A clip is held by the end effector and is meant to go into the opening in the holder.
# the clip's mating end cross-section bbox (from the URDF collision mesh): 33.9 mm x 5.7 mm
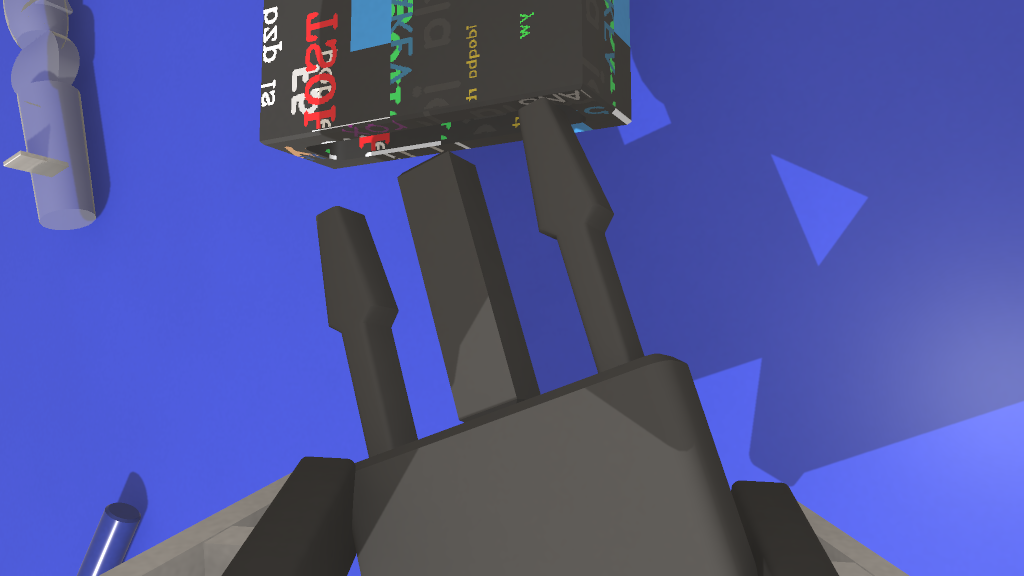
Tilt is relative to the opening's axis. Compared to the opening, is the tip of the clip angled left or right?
Left.
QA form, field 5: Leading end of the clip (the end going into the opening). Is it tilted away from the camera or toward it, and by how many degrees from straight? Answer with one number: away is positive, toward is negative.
12°
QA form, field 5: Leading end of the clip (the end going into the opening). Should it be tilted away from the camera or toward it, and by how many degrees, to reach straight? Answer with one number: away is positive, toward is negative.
-12°
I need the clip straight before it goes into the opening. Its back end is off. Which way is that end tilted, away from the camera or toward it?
Toward the camera.
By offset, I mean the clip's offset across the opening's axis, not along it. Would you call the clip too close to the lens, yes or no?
Yes
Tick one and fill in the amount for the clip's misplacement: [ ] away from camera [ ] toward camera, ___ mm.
Toward camera, 4.7 mm
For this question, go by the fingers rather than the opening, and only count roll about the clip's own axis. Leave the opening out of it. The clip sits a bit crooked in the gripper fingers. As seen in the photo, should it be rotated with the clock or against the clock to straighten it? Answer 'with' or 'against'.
with
